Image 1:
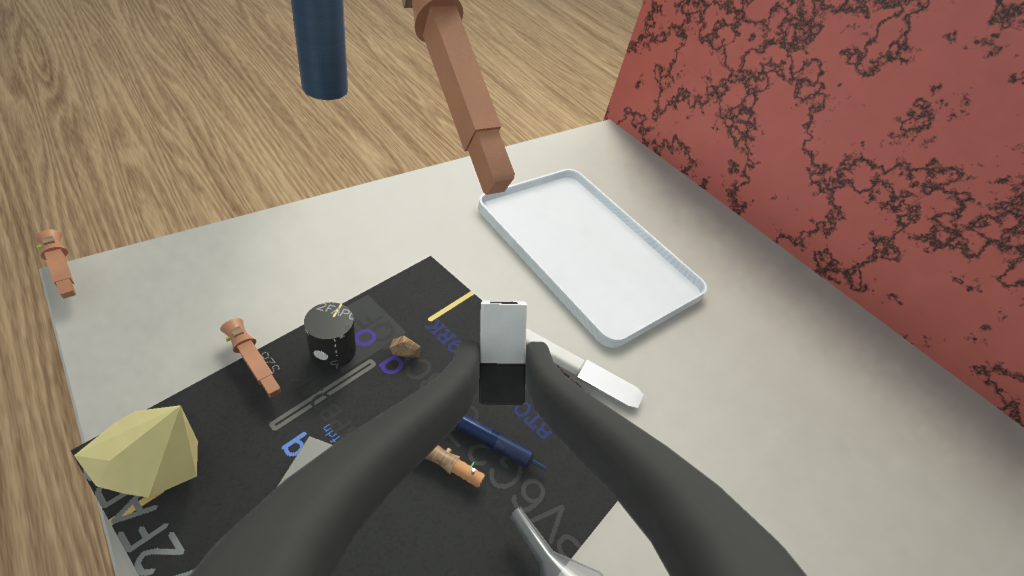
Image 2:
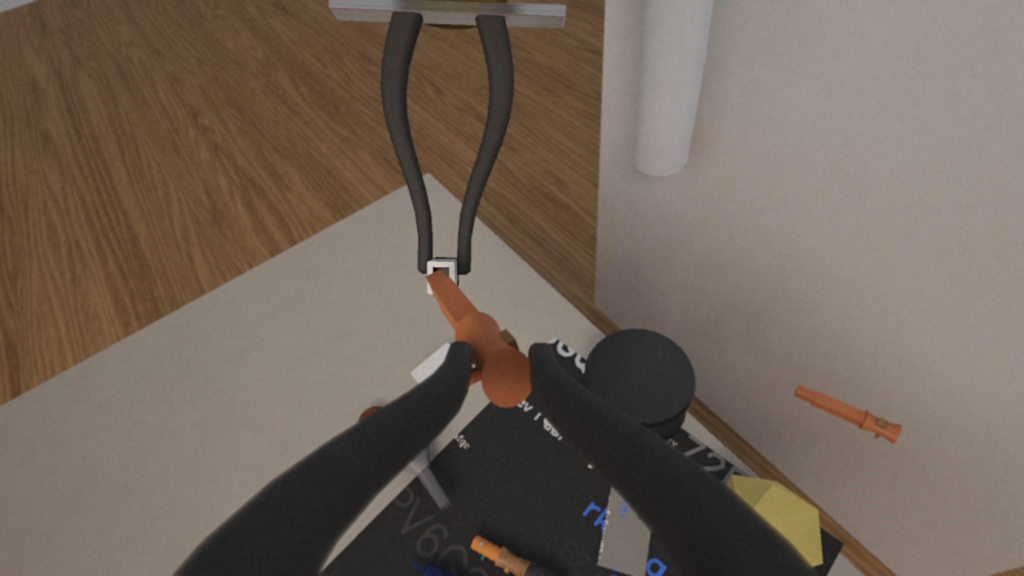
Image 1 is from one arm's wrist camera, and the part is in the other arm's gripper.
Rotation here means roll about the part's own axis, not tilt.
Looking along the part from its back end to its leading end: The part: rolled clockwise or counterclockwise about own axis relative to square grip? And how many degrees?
20.0° counterclockwise
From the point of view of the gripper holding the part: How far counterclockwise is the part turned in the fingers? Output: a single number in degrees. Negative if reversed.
20.0
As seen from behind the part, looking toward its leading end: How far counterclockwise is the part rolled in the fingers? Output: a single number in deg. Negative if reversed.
20.0
